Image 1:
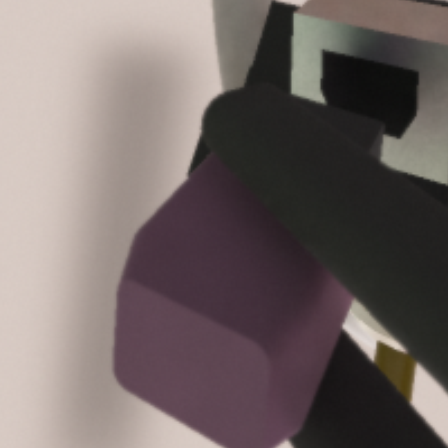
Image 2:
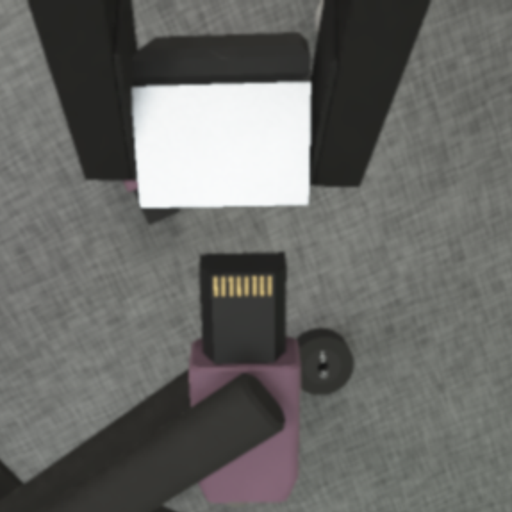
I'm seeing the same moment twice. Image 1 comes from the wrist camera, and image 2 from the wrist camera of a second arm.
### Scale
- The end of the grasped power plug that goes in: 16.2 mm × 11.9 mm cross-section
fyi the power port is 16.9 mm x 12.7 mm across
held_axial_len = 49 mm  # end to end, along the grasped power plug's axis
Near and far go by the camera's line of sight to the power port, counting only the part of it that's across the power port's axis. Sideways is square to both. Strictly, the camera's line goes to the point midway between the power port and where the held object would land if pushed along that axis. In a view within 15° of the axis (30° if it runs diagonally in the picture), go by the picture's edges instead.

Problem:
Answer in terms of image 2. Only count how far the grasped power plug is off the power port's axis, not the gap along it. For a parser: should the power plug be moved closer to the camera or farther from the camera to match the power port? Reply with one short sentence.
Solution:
It should be moved farther from the camera.
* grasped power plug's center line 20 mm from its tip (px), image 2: (244,361)

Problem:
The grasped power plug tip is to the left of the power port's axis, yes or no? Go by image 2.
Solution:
no

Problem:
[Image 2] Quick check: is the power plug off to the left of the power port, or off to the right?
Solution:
It's off to the right.

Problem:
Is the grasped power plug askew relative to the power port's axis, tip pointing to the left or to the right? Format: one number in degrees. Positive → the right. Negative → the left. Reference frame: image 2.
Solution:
0
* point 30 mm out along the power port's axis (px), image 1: (312,184)
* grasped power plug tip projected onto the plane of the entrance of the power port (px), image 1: (352,107)
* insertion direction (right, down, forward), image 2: [-0.03, -0.86, -0.51]
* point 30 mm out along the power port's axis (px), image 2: (232,342)

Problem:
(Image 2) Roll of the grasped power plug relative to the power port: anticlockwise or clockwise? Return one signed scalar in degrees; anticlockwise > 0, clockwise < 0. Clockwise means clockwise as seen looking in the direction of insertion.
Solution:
-2
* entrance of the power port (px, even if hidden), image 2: (227,187)
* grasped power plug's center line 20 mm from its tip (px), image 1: (288,208)
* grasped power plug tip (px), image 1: (331,141)
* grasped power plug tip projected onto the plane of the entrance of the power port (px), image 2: (241,191)
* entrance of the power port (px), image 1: (367,94)
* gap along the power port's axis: 12.9 mm
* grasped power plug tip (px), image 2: (242,263)
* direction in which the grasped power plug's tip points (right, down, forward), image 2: [-0.03, -0.85, -0.52]
